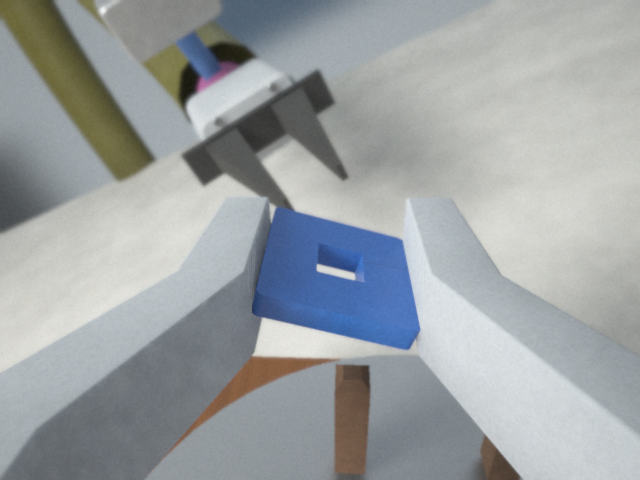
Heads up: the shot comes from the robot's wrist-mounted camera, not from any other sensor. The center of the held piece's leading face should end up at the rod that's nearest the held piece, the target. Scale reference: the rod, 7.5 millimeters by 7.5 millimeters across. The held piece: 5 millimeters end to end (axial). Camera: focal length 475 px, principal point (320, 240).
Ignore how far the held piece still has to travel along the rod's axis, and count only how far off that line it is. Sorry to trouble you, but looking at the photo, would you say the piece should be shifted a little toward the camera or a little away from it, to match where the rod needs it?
toward
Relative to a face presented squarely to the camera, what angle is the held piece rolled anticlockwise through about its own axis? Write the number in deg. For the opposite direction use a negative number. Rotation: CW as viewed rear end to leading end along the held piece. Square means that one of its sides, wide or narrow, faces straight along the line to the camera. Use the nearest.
+12
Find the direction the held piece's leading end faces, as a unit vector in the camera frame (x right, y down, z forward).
[-0.27, 0.80, 0.54]
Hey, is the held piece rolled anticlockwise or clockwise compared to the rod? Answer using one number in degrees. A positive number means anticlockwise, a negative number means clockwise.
+1
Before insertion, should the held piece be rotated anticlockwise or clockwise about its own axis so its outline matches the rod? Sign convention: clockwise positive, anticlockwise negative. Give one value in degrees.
+1
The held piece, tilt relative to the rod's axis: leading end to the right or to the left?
left
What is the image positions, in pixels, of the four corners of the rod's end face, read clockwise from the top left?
(343, 365), (362, 365), (362, 380), (343, 379)
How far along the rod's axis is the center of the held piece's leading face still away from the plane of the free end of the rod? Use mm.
23.1 mm
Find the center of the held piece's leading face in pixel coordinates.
(333, 282)
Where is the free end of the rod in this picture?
(352, 372)
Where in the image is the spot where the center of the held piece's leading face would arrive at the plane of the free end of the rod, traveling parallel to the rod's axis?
(333, 365)
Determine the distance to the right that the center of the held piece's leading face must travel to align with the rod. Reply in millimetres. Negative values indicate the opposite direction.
+4.3
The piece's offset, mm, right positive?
-4.3 mm
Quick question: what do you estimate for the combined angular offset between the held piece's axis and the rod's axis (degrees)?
16°
